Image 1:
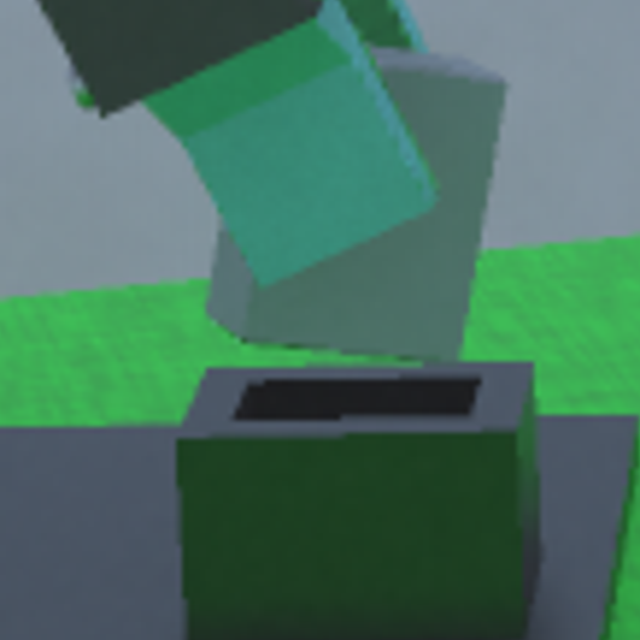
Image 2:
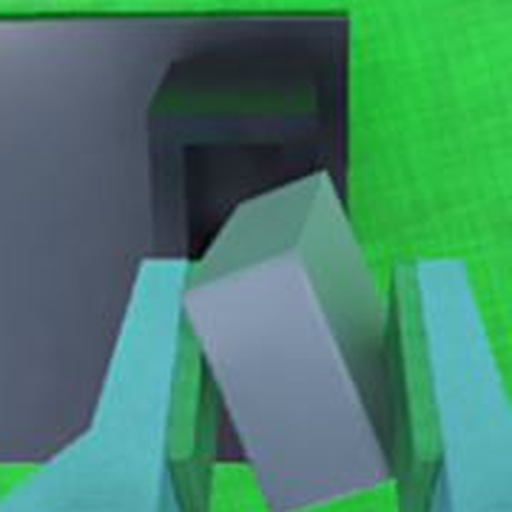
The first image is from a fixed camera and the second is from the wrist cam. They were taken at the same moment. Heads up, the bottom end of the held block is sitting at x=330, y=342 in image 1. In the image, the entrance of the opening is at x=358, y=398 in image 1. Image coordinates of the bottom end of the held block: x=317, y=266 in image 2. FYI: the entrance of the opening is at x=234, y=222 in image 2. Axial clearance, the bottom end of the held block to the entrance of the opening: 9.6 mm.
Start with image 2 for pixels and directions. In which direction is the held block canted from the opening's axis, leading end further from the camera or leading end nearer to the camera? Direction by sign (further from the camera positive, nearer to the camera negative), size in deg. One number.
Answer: 11.1

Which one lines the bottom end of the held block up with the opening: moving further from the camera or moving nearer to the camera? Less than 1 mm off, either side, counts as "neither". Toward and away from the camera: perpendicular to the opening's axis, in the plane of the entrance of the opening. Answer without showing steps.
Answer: neither

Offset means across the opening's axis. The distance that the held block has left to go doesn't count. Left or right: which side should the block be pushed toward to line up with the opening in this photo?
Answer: left

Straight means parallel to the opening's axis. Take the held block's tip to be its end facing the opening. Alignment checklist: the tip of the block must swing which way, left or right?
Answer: left

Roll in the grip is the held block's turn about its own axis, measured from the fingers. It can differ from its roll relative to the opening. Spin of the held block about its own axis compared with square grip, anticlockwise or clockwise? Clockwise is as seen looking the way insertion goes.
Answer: Anticlockwise

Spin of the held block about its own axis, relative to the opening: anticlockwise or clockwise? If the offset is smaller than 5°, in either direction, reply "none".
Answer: Anticlockwise

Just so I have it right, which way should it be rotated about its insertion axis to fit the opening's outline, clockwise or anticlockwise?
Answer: Clockwise
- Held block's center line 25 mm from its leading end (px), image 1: x=372, y=101
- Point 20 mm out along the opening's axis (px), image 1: x=349, y=212
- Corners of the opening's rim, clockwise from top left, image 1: x=248, y=381, x=482, y=375, x=471, y=416, x=231, y=421
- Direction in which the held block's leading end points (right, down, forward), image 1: [-0.17, 0.98, 0.05]
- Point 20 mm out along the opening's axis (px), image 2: x=221, y=308
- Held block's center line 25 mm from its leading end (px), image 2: x=290, y=361
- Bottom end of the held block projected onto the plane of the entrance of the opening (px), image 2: x=315, y=228
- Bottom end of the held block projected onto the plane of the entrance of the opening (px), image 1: x=335, y=433

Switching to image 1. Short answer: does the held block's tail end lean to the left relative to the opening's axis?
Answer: No

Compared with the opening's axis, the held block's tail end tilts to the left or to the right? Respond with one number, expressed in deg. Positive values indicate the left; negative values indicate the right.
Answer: -12.4

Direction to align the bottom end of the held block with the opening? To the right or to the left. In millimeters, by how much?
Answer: Right, 2.6 mm

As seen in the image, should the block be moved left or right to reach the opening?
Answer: Right

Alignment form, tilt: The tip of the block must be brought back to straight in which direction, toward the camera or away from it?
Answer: The tip must be brought back 6.6° away from the camera.

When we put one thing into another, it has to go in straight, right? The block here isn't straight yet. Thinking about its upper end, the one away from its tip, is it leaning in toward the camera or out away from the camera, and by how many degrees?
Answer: Out away from the camera, 6.6 degrees.
